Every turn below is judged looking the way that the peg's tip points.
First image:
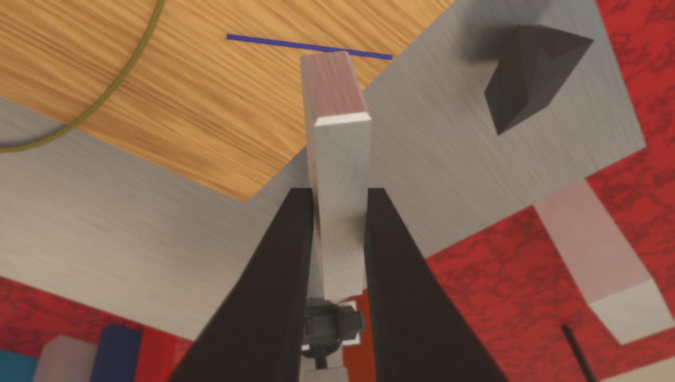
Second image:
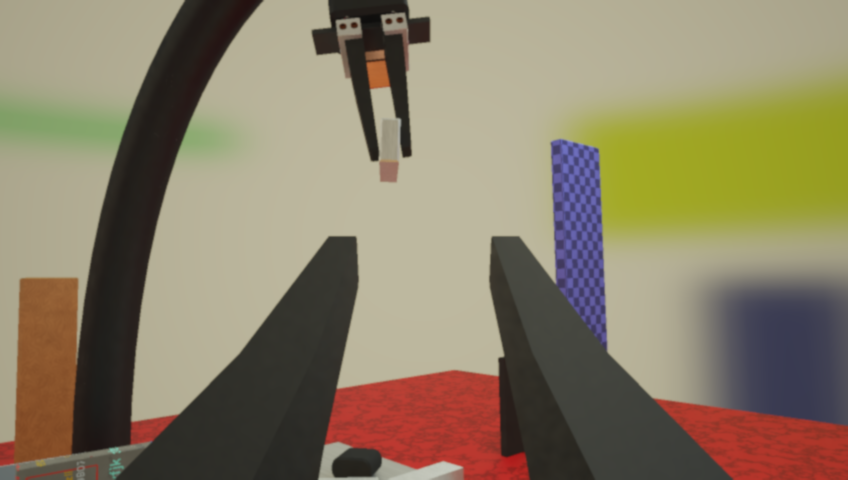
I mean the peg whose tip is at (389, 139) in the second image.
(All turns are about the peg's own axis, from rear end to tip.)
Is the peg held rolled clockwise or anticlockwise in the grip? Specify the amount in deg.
10° anticlockwise
